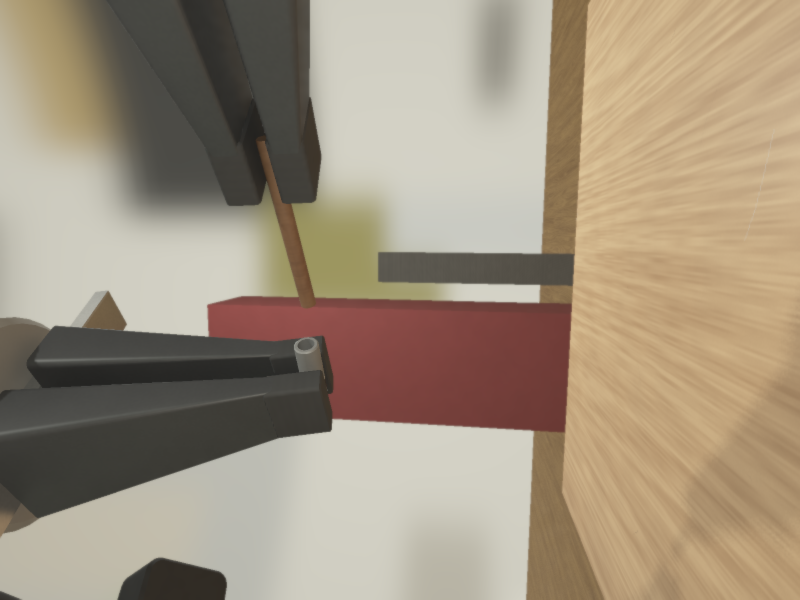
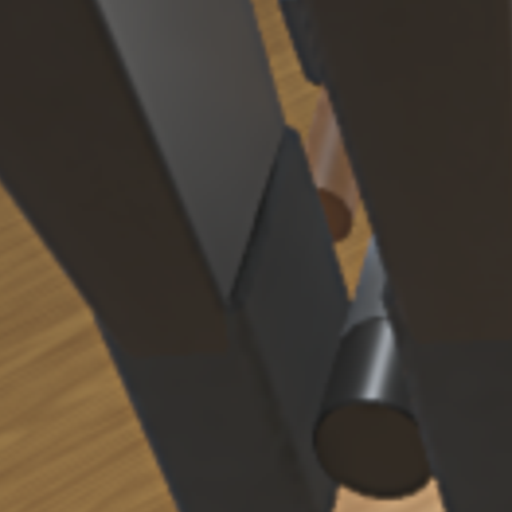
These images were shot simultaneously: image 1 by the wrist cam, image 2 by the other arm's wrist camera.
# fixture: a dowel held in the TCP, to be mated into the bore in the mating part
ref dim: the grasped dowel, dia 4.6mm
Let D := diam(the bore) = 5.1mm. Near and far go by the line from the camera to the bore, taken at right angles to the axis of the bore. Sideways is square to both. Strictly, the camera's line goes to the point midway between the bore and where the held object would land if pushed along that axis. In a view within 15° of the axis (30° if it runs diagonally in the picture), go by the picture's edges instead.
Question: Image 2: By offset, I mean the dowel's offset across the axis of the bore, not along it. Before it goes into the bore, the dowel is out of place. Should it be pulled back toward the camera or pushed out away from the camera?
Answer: Pulled back
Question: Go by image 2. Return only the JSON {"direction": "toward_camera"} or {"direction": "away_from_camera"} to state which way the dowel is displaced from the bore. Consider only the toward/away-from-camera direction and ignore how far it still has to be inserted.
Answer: {"direction": "away_from_camera"}
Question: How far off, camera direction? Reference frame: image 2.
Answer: 5.6 mm too far from the camera.
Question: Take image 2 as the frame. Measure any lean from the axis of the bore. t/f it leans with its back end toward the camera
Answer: true
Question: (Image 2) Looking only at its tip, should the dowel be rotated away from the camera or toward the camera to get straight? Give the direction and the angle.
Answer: Toward the camera, 3°
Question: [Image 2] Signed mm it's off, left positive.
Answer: 7.4 mm
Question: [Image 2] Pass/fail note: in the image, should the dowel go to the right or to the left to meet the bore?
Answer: To the right
